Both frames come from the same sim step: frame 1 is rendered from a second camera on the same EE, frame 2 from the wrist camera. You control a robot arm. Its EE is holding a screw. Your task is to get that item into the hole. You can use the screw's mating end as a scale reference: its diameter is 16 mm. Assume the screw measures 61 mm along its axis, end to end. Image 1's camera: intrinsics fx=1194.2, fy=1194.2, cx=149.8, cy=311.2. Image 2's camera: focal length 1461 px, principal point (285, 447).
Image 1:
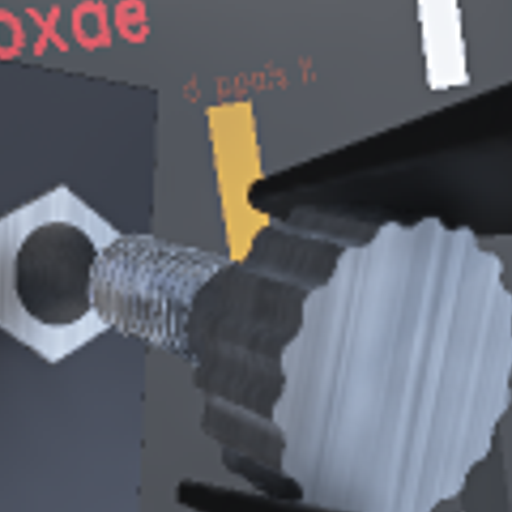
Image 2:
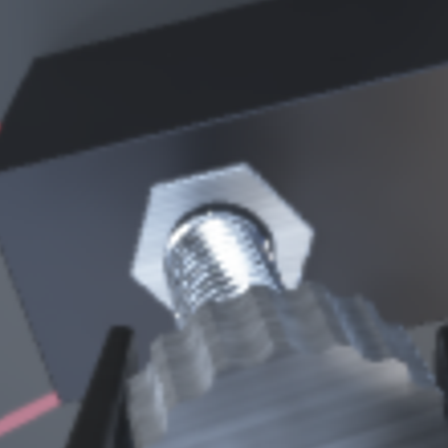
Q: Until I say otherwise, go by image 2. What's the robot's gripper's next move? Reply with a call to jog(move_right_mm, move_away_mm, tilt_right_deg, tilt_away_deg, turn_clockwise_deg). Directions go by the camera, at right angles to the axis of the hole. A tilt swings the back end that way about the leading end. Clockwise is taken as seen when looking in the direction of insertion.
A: jog(0.8, 4.7, -12, 0, 0)

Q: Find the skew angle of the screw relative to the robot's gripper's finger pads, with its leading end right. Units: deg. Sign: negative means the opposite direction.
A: -11.4
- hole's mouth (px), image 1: (58, 274)
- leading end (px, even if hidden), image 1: (128, 281)
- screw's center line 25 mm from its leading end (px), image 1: (221, 314)
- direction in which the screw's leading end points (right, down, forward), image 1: [-0.54, -0.21, 0.82]
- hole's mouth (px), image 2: (221, 253)
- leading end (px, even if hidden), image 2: (215, 260)
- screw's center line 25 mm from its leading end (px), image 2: (245, 341)
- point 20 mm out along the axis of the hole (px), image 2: (215, 311)
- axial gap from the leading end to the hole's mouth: 13.0 mm
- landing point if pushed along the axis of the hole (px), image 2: (219, 225)
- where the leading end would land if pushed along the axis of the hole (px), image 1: (82, 281)
